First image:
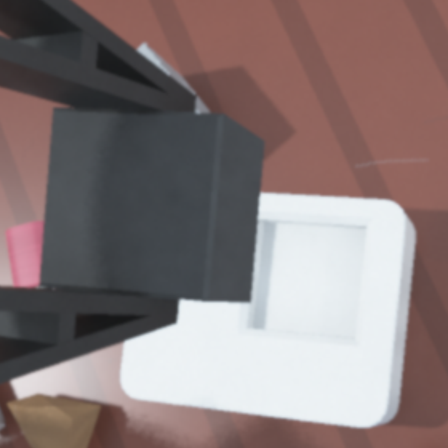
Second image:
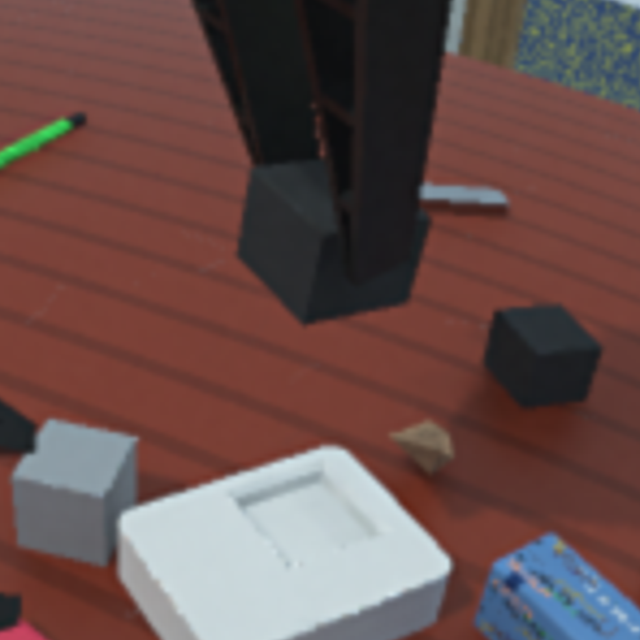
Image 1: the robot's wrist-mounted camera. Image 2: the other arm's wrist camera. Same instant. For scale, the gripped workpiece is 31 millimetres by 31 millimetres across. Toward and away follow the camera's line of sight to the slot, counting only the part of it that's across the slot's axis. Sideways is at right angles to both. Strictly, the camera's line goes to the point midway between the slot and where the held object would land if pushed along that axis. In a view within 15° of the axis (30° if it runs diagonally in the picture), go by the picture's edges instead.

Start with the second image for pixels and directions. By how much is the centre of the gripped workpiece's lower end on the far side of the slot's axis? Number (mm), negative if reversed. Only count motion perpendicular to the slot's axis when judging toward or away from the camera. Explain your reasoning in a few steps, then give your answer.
The second image: leading end at (321, 281), slot at (307, 510)
The first image: leading end at (183, 217), slot at (304, 276)
Let g be the gap along the axis, d the offset away from the second image's camera, and s the offset to the right in the second image
s ≈ -4.9 mm
In the second image it looks 56.5 mm out along the axis: 0.75 g + 0.66 d + 0.01 s = 56.5
In the first image it looks 0.3 mm across the axis (down is positive): -0.96 d + 0.29 s = 0.3
Solving: g = 77.0 mm, d = -1.8 mm
So: -1.8
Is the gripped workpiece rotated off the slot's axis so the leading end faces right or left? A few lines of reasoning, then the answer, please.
Leading end at (321, 281)
10 mm back along its center line: (328, 247)
If it were straight, that would be at (325, 246)
The difference has a component of 3.5 px right
At about 4.17 px/mm, that's 3.5 / 4.17 = 0.8 mm
Its rear end leans asin(0.8 / 10) = 5° that way, so its leading end points left
So: Left
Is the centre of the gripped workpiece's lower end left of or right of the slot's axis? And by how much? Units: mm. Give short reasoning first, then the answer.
Leading end at (321, 281), slot at (307, 510)
Gap along the axis ≈ 77.0 mm
Pushed straight in, it lands at (290, 511)
Its miss has a component of 16.8 px left
Scale that way ≈ 3.44 px/mm
Offset = 16.8 / 3.44 = 4.9 mm
So: Left, 4.9 mm
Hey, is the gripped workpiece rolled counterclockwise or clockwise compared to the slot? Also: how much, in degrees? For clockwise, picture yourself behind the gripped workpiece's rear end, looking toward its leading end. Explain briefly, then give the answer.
Across its leading end, its midline runs from (270, 291) to (368, 272)
Matched to the slot, that would run from (270, 291) to (368, 272)
So it's rolled about 0°
So: 0°
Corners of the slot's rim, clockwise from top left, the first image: (256, 217), (365, 224), (353, 338), (244, 327)
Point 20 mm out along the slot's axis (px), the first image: (285, 267)
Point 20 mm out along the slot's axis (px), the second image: (315, 457)
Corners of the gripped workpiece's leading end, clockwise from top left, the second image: (239, 259), (336, 242), (402, 305), (303, 326)
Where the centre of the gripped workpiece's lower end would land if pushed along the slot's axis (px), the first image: (287, 269)
